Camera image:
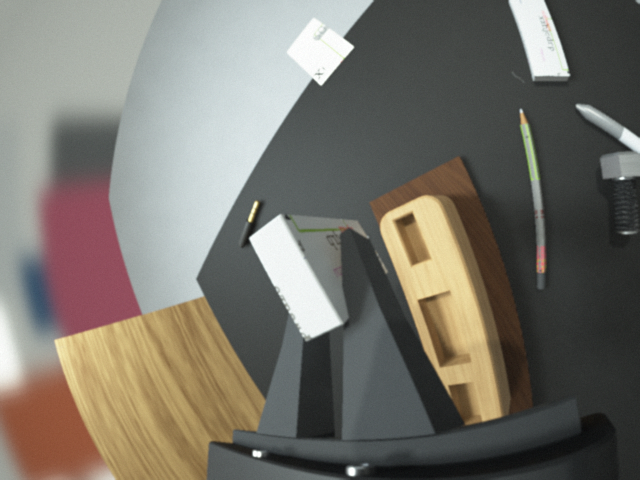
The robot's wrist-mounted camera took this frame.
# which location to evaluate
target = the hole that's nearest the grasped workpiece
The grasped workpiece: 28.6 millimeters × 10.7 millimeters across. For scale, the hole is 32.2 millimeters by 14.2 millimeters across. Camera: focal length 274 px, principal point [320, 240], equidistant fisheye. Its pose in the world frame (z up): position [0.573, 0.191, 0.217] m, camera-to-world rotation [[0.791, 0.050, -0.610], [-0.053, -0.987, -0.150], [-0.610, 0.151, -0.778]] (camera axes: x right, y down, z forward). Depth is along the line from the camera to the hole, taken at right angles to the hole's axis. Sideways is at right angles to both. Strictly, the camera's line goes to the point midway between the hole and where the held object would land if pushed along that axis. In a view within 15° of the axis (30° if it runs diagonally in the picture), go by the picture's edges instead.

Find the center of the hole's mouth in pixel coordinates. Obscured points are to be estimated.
[412, 239]
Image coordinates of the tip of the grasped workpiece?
[363, 251]
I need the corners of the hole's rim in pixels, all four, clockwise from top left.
[393, 220], [412, 212], [431, 259], [412, 266]
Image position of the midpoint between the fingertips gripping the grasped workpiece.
[333, 250]
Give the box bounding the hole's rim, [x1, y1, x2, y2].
[393, 212, 431, 266]
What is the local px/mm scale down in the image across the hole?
1.6
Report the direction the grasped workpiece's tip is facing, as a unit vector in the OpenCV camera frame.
[0.36, -0.05, 0.93]
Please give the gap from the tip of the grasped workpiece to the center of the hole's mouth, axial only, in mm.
53.1 mm
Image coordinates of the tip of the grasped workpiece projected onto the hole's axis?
[376, 256]
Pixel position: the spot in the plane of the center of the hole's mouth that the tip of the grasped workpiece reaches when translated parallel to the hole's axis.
[402, 236]
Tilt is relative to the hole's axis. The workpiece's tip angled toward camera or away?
away
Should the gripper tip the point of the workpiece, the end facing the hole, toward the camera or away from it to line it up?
Toward the camera
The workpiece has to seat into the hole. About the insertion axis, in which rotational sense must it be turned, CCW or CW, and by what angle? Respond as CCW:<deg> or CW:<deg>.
CW:9
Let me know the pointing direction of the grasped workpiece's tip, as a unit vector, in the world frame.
[-0.28, -0.11, -0.95]
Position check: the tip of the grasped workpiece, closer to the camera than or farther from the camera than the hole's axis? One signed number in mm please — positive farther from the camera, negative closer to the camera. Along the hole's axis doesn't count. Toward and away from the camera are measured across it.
+5.7
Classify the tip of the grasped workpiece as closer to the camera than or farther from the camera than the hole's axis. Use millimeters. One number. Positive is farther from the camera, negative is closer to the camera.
+5.7
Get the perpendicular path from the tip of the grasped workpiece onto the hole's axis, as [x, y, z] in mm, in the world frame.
[7.1, -1.9, 0.0]
